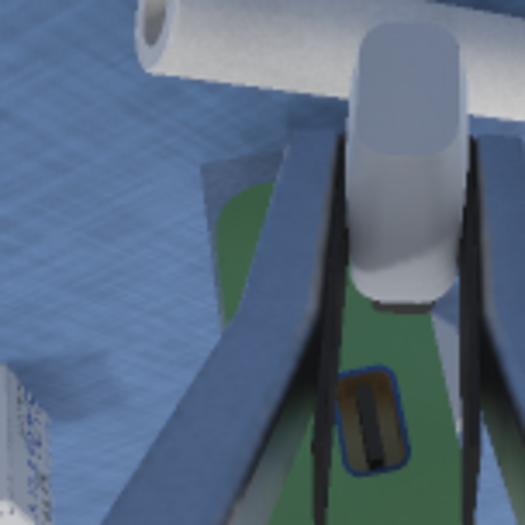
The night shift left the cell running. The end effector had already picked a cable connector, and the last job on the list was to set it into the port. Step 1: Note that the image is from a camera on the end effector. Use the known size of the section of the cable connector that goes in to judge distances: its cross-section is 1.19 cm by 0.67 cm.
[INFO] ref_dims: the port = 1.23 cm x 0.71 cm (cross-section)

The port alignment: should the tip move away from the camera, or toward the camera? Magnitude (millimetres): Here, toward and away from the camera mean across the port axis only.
5.5 mm toward
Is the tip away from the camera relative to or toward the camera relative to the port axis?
Away
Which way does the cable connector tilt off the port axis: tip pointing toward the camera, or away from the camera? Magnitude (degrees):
0°
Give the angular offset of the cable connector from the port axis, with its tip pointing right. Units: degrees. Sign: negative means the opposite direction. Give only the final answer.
0
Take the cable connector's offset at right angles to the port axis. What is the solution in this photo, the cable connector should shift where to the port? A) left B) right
A
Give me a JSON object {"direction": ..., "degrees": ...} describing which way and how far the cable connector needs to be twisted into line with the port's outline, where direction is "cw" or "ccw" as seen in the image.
{"direction": "ccw", "degrees": 13}
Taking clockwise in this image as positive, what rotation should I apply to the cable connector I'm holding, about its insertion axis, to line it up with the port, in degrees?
-13°
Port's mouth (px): [370, 419]
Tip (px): [404, 261]
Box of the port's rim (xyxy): [333, 368, 407, 474]
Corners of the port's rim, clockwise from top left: [333, 378], [388, 368], [407, 462], [350, 474]
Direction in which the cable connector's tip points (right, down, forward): [-0.06, 0.55, 0.83]
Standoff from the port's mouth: 33.9 mm
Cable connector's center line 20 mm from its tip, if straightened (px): [407, 166]
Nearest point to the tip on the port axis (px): [367, 310]
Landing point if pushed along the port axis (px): [400, 377]
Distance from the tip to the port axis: 6.6 mm
